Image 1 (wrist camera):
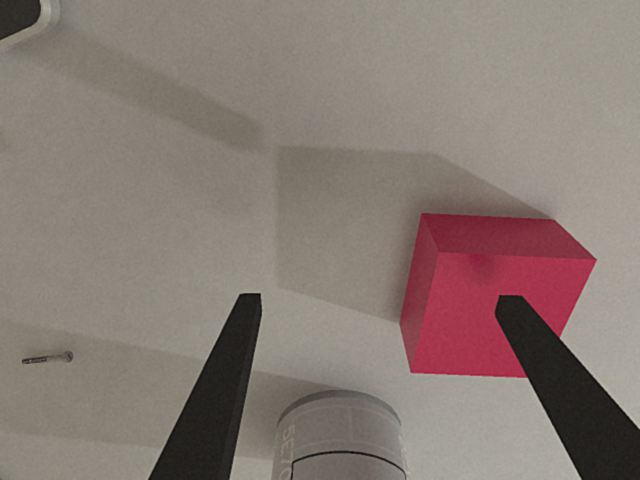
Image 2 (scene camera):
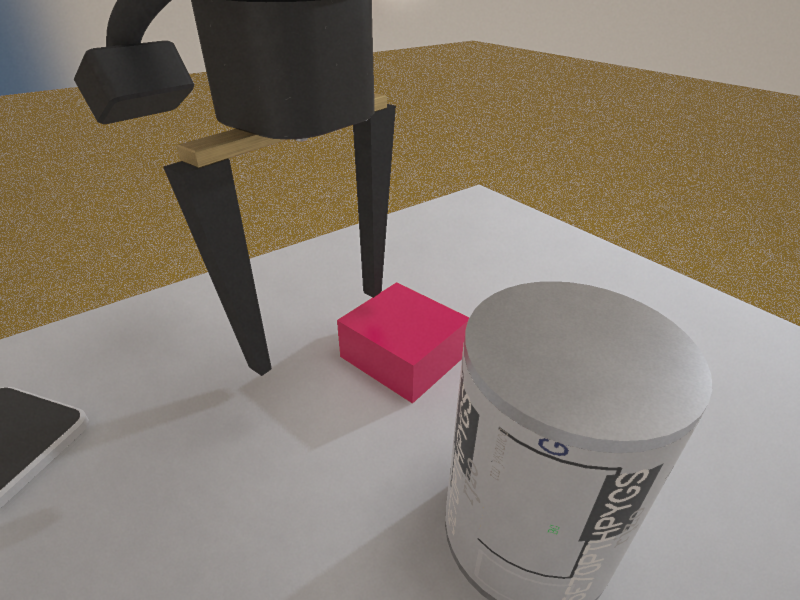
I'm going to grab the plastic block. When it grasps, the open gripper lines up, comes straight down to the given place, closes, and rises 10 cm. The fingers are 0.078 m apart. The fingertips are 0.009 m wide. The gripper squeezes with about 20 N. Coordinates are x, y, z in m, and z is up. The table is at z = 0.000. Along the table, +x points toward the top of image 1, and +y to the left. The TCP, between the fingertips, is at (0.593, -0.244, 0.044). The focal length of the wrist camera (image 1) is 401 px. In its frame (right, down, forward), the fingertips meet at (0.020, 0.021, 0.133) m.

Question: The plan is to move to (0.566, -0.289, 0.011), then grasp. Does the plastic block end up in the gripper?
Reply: Yes.
